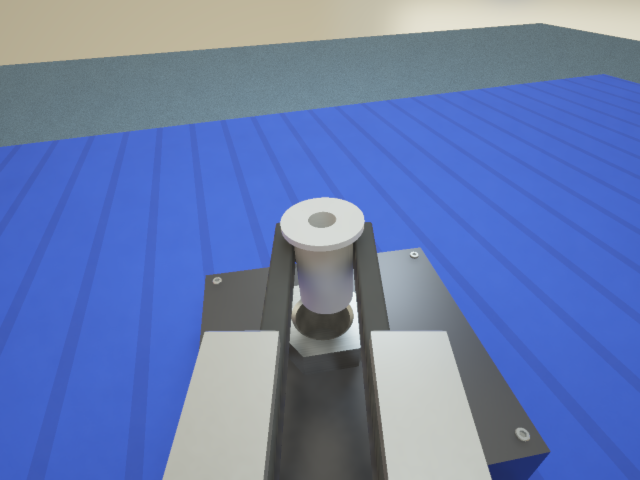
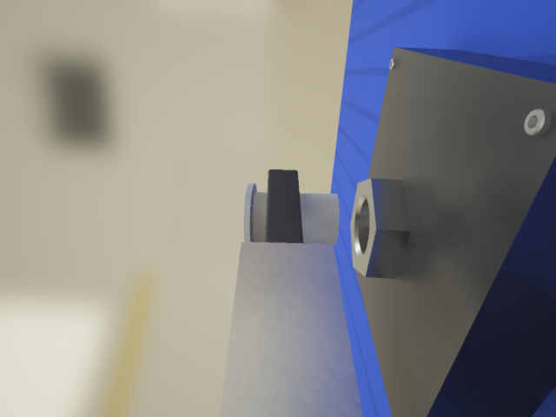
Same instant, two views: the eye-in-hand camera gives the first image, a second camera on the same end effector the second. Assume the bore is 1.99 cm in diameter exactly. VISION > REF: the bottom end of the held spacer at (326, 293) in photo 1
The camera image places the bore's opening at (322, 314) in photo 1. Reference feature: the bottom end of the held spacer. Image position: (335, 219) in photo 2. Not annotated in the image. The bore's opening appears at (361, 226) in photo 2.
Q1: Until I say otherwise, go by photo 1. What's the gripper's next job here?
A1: Tilt the held spacer's back end 2 deg right, pivoting on its tip. Shift the held spacer 1 mm left and 1 mm toward the camera. Then guide it straight in.
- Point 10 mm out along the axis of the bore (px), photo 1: (322, 295)
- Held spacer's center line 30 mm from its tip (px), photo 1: (322, 223)
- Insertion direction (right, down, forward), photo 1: [0.02, 0.79, 0.61]
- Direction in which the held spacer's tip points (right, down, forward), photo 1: [0.06, 0.79, 0.61]
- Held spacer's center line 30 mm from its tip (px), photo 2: (252, 217)
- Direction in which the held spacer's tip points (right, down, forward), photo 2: [1.00, 0.03, -0.05]
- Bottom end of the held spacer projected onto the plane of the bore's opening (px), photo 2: (361, 220)
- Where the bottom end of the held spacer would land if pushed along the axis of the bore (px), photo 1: (326, 312)

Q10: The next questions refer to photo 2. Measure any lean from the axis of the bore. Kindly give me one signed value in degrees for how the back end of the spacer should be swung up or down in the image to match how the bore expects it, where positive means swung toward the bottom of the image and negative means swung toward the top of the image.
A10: -2°

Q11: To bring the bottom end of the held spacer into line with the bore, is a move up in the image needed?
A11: No
